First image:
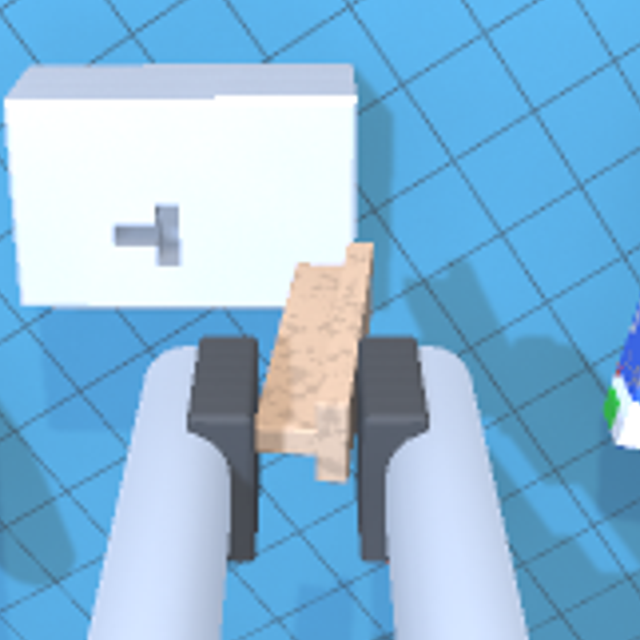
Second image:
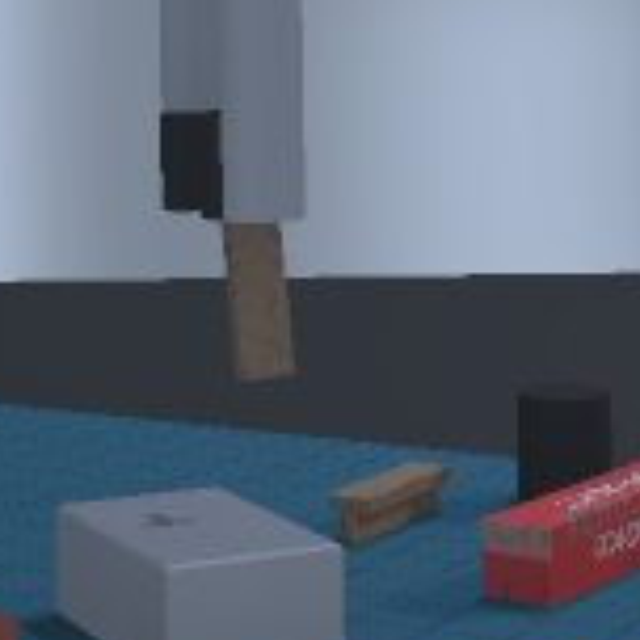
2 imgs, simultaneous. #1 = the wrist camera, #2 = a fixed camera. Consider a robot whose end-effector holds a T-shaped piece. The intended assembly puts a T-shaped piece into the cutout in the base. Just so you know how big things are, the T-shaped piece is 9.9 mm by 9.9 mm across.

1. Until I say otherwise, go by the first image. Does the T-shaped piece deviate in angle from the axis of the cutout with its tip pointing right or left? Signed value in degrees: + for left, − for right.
-6
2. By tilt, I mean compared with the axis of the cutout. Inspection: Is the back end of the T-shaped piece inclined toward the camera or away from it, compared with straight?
The back end is inclined 3° away from the camera.
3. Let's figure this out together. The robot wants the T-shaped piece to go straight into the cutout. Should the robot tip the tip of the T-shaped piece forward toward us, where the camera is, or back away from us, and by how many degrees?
Back away from us, 3 degrees.
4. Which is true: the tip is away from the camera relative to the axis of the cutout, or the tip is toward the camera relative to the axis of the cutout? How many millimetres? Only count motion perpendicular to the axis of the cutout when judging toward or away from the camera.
toward, 10.9 mm
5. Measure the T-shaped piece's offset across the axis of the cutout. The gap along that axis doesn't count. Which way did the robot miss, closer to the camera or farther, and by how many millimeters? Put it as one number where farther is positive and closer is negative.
-10.9 mm
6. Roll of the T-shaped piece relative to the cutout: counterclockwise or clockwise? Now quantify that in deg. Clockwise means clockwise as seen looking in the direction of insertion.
0°
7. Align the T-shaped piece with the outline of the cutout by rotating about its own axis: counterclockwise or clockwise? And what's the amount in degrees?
0°
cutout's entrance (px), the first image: (146, 235)
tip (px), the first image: (334, 274)
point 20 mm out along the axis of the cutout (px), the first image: (130, 289)
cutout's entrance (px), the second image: (160, 519)
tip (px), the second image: (257, 377)
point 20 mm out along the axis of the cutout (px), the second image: (158, 412)
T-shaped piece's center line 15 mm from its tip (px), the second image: (249, 292)
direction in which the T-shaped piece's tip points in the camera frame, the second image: [0.10, 0.99, -0.09]
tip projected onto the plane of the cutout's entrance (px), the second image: (259, 548)
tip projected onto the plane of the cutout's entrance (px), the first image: (330, 192)
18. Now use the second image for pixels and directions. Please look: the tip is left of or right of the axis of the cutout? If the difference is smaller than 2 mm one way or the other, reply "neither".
right
